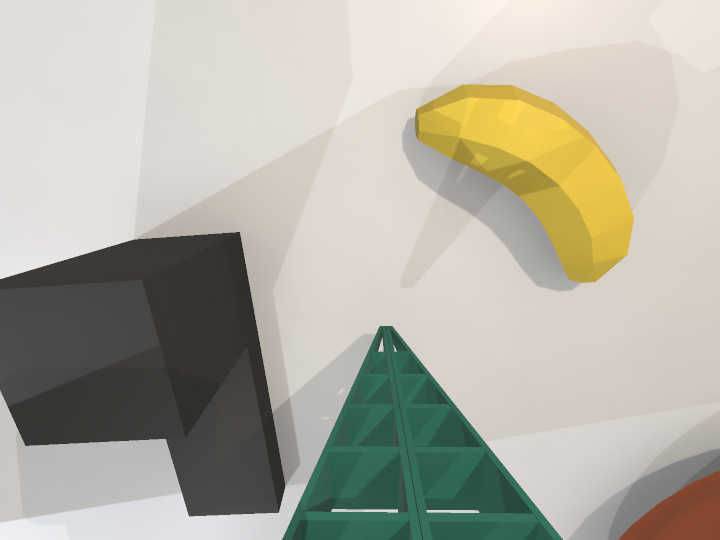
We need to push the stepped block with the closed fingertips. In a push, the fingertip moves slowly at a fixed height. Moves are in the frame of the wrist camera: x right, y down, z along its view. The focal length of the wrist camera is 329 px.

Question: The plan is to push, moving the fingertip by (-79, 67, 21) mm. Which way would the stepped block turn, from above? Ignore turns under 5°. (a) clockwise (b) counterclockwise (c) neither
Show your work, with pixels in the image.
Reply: The push goes from (385, 330) to (238, 445).
In the image, it goes mostly left.
The center of mass is at (180, 360). Projected to the push's height, it's at (195, 344).
The push's line passes below the center of mass.
Pushing left, below the center of mass, turns it clockwise.
Answer: a
